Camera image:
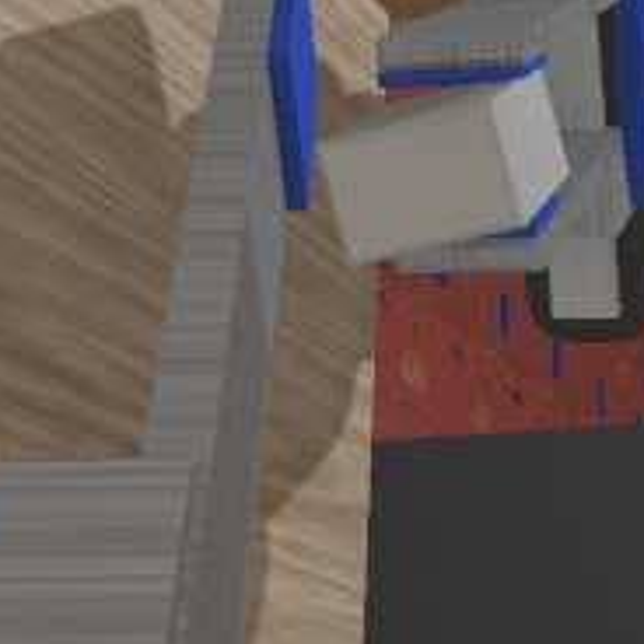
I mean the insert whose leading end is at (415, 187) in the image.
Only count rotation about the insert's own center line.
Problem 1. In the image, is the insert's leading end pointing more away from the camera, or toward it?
toward

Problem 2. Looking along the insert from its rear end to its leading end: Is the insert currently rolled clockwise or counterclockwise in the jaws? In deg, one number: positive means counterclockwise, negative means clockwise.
-11

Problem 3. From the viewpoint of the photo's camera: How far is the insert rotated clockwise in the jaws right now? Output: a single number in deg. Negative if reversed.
-11
